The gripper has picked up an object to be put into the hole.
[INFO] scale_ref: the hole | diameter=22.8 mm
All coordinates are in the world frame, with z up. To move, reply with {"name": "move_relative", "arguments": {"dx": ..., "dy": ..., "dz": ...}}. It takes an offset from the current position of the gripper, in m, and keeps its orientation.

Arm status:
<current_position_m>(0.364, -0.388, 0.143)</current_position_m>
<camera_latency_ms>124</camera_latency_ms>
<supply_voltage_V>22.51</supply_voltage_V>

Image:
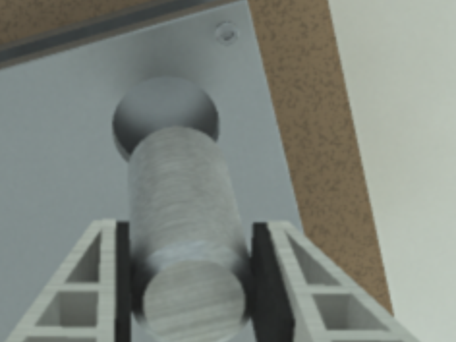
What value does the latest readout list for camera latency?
124 ms
